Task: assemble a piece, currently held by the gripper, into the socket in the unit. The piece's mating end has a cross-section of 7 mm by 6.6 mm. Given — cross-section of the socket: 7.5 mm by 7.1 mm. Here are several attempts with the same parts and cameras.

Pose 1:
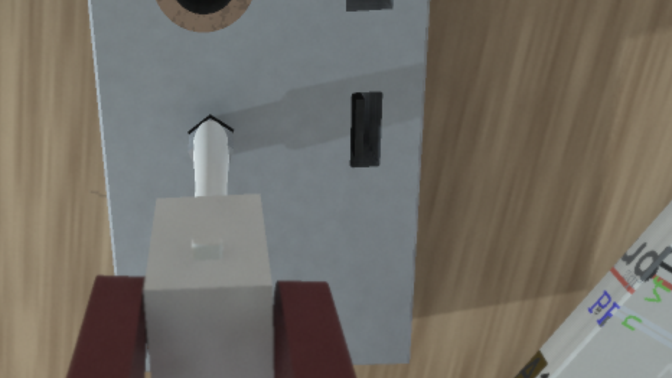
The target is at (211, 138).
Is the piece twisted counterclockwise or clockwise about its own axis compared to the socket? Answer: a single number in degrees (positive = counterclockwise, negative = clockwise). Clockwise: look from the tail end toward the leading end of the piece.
0
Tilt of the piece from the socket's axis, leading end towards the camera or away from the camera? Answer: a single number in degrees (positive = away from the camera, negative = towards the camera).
0
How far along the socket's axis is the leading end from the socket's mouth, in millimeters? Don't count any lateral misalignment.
0.2 mm

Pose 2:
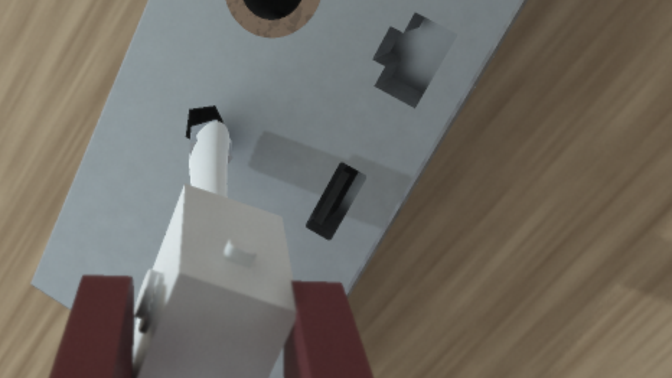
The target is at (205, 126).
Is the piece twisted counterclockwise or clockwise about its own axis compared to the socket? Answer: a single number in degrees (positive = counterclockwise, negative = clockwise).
5
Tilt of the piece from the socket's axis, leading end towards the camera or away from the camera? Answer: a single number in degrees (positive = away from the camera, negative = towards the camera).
15
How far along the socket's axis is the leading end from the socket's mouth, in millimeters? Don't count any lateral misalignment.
3.2 mm

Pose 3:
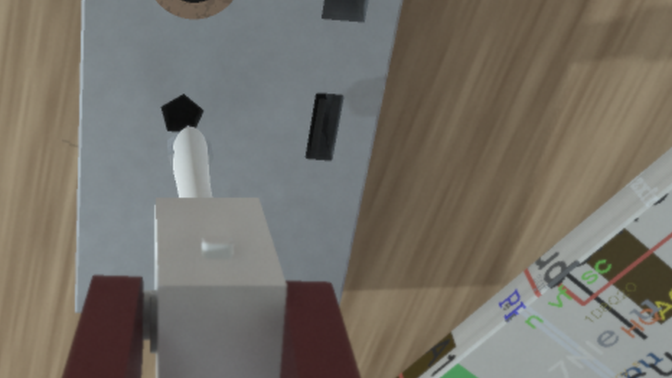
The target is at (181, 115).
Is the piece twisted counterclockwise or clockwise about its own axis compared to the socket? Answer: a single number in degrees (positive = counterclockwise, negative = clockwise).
4
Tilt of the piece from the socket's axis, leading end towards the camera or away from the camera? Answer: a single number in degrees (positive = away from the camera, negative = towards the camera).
8
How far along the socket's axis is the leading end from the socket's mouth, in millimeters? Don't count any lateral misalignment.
12.7 mm

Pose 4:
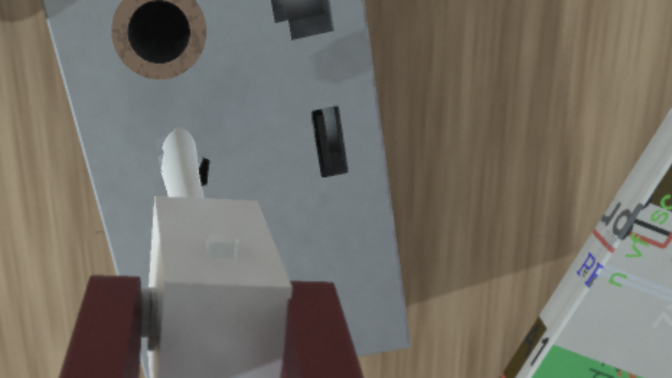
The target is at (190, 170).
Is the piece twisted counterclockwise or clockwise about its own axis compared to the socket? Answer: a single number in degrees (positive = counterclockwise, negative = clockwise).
-17
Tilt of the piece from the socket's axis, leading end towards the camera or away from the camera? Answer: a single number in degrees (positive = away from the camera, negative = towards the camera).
2
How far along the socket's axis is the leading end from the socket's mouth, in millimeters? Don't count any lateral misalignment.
11.9 mm

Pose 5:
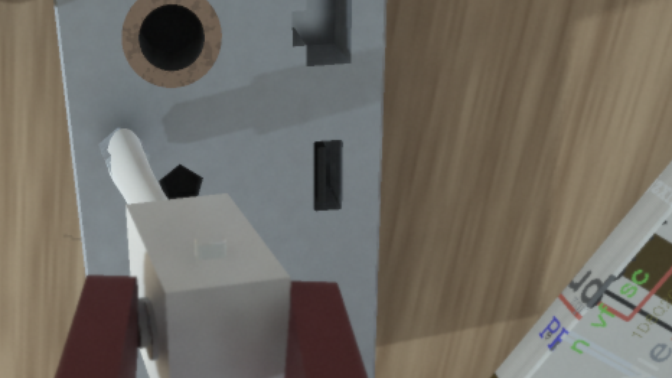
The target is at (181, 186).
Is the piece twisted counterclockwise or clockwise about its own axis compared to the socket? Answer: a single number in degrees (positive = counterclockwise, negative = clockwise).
-1
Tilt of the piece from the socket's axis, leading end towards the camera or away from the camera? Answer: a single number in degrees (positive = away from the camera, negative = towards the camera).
1
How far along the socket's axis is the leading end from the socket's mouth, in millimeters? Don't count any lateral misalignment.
4.1 mm

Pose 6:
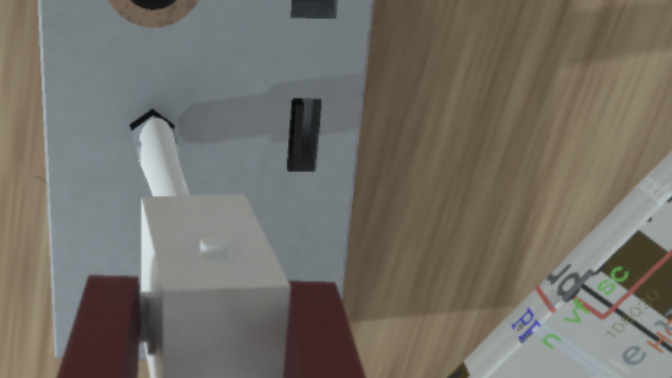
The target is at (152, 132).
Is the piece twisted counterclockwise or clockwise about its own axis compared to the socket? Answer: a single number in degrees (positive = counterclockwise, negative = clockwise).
0
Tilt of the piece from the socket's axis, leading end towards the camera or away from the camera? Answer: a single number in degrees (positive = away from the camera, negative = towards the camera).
2
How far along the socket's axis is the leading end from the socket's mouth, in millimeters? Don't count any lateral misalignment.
2.7 mm
